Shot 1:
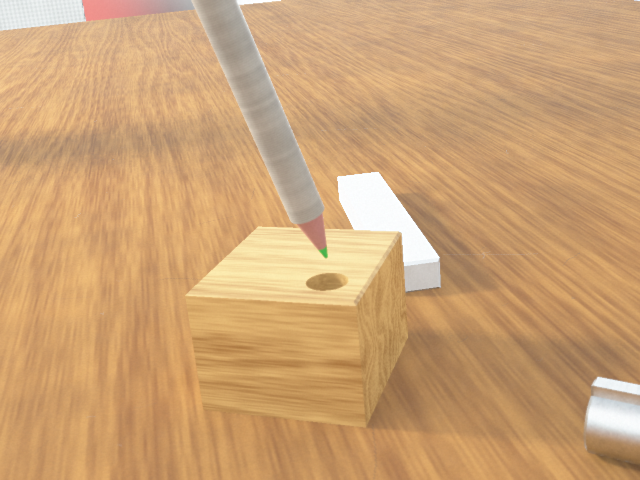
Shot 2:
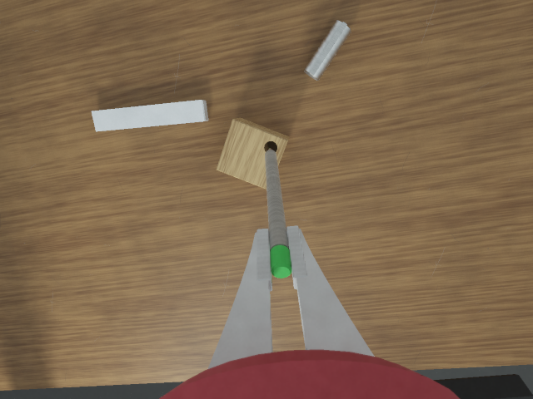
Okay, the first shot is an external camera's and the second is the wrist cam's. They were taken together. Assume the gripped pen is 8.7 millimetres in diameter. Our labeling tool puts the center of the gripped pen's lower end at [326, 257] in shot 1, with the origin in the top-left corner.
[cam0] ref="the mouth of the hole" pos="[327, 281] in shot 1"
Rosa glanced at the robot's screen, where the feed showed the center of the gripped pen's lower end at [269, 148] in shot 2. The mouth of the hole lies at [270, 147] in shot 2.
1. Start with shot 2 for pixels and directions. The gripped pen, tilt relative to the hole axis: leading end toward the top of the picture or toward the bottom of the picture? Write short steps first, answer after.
Leading end at [269, 148]
50 mm back along its center line: [272, 179]
If it were straight, that would be at [262, 158]
The difference has a component of 21.7 px toward the bottom of the picture
At about 1.58 px/mm, that's 21.7 / 1.58 = 13.7 mm
Its back end leans asin(13.7 / 50) = 16° that way, so its leading end points toward the top of the picture
Final answer: up
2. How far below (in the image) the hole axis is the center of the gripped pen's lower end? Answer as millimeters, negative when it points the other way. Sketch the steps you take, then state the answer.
Leading end at [269, 148], hole at [270, 147]
Gap along the axis ≈ 6.4 mm
Pushed straight in, it lands at [270, 147]
Its miss has a component of 0.5 px toward the top of the picture
Scale that way ≈ 1.27 px/mm
Offset = 0.5 / 1.27 = 0.4 mm
Final answer: -0.4
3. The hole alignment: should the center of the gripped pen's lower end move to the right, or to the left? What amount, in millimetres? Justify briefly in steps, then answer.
Leading end at [269, 148], hole at [270, 147]
Gap along the axis ≈ 6.4 mm
Pushed straight in, it lands at [270, 147]
Its miss has a component of 0.1 px to the left
Scale that way ≈ 1.26 px/mm
Offset = 0.1 / 1.26 = 0.1 mm
Final answer: right, 0.1 mm
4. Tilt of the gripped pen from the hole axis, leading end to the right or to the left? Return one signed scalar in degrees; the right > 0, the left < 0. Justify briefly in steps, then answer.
Leading end at [269, 148]
50 mm back along its center line: [272, 179]
If it were straight, that would be at [262, 158]
The difference has a component of 10.2 px to the right
At about 1.59 px/mm, that's 10.2 / 1.59 = 6.4 mm
Its back end leans asin(6.4 / 50) = 7° that way, so its leading end points to the left
Final answer: -7
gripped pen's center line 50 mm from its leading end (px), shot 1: [245, 71]
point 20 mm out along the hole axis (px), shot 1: [320, 204]
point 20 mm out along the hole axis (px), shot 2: [268, 151]
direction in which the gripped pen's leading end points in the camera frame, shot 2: [-0.02, -0.53, 0.85]
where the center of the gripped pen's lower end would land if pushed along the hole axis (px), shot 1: [328, 281]
